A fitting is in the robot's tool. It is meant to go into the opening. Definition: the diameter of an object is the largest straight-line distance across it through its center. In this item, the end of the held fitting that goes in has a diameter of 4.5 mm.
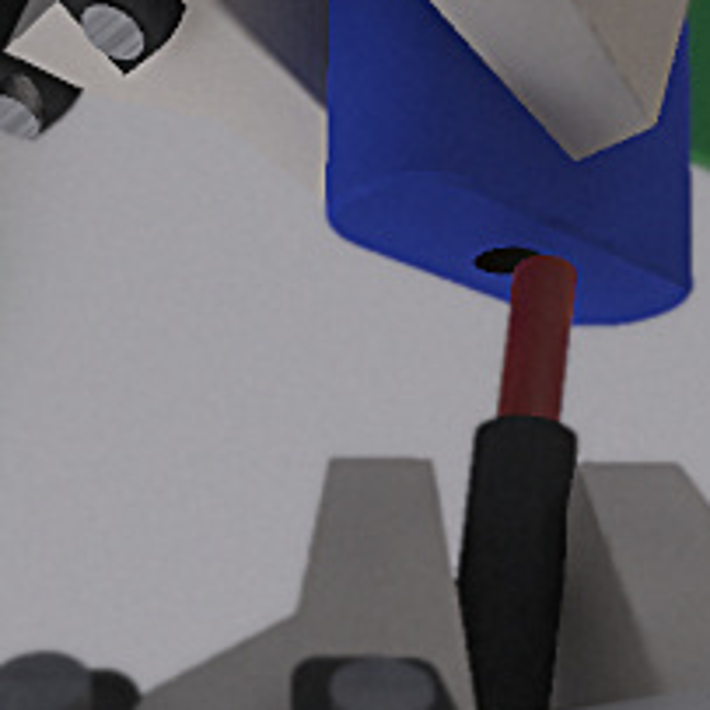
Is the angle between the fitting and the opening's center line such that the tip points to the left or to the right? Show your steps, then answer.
Tip at (545, 271)
20 mm back along its center line: (514, 535)
If it were straight, that would be at (545, 548)
The difference has a component of 31.4 px to the left
At about 14.97 px/mm, that's 31.4 / 14.97 = 2.1 mm
Its tail end leans asin(2.1 / 20) = 6° that way, so its tip points to the right
So: right
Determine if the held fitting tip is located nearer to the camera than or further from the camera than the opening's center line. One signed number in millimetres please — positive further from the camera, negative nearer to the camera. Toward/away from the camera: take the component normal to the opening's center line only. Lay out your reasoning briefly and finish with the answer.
Tip at (545, 271), opening at (508, 261)
Gap along the axis ≈ 2.6 mm
Pushed straight in, it lands at (545, 236)
Its miss has a component of 22.1 px nearer to the camera
Scale that way ≈ 5.58 px/mm
Offset = 22.1 / 5.58 = 4.0 mm
So: -4.0
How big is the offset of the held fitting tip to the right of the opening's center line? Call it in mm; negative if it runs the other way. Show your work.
Tip at (545, 271), opening at (508, 261)
Gap along the axis ≈ 2.6 mm
Pushed straight in, it lands at (545, 236)
Its miss has a component of 37.2 px to the right
Scale that way ≈ 13.96 px/mm
Offset = 37.2 / 13.96 = 2.7 mm
So: +2.7
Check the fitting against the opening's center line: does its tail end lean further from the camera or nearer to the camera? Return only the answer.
nearer
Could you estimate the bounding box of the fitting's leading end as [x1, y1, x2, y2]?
[513, 254, 577, 288]
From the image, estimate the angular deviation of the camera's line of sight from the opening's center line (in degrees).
67
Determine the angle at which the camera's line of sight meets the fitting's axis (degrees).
59
